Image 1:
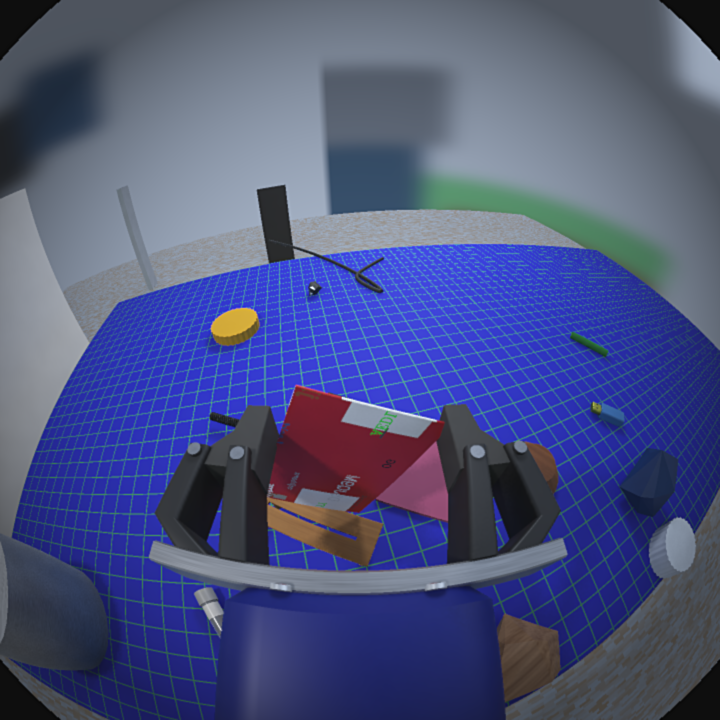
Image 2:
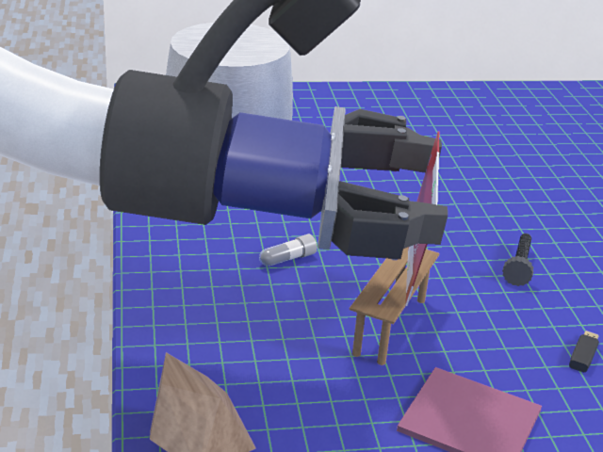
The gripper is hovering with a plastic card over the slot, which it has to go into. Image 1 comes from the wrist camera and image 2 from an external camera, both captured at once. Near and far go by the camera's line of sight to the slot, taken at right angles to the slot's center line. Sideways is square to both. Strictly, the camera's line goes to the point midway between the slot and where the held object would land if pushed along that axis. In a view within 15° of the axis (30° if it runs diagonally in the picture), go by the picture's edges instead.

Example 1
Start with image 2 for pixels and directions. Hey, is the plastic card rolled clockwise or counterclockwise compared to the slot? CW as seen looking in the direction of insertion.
Counterclockwise

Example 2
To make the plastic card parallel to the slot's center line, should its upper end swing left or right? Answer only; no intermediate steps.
Left

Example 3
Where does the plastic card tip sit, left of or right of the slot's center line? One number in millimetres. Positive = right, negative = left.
5.8

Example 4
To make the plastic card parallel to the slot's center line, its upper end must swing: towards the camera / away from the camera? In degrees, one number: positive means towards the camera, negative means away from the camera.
-23.0

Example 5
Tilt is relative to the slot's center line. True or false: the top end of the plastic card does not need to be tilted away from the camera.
False
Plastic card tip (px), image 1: [311, 505]
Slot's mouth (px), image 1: [310, 521]
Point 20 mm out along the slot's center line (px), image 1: [303, 510]
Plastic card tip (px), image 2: [408, 265]
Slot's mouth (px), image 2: [395, 279]
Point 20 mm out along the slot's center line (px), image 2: [399, 250]
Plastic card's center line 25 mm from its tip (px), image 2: [415, 240]
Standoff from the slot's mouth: 12.4 mm
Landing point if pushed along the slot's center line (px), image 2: [405, 283]
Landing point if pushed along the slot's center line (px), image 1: [315, 512]

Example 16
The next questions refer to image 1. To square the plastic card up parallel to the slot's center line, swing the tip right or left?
Right

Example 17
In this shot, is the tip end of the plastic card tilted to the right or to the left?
It's tilted to the left.

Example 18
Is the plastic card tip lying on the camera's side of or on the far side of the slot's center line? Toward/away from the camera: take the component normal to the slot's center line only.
Far side

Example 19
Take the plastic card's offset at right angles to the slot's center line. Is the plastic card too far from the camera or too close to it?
Too far from the camera, by 3.4 mm.
